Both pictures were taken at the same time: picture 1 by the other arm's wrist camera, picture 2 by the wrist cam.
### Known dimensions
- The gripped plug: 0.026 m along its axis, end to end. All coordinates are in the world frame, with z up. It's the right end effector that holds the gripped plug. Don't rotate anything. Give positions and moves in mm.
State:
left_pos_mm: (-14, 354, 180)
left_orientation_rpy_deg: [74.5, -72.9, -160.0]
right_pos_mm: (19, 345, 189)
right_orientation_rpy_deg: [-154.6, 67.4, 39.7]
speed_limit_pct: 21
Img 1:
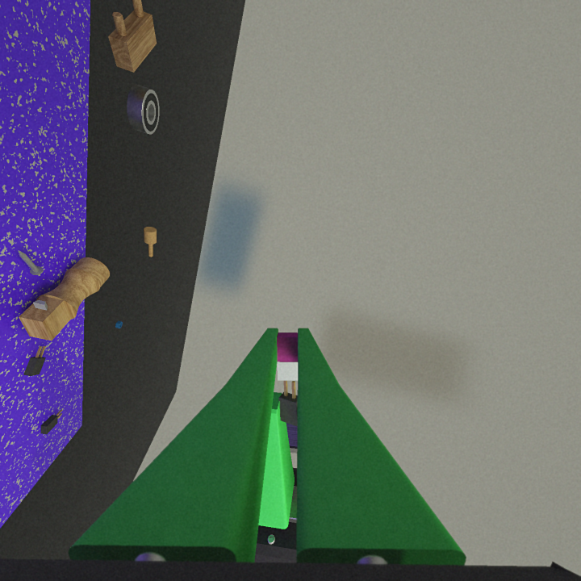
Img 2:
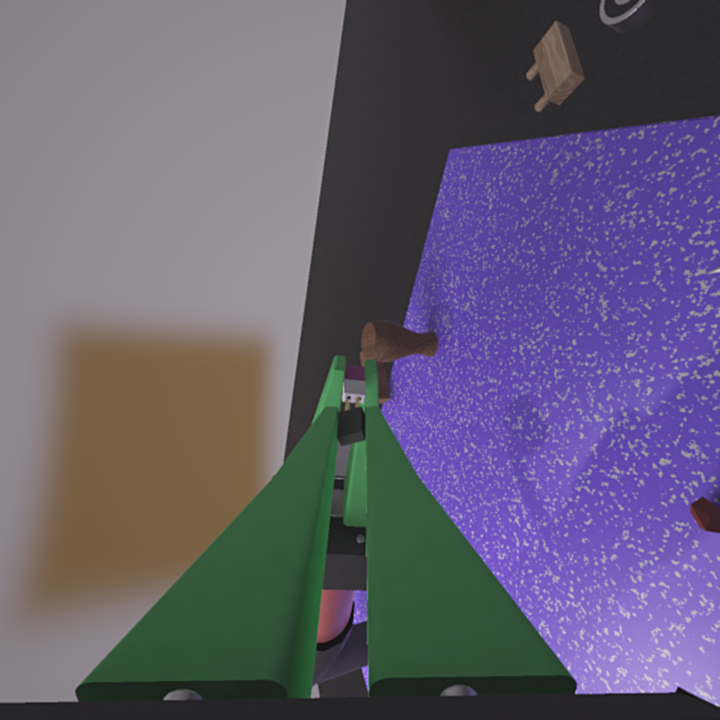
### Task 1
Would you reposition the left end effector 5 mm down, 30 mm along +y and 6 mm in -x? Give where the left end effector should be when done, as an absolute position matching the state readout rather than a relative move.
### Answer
(-20, 384, 175)
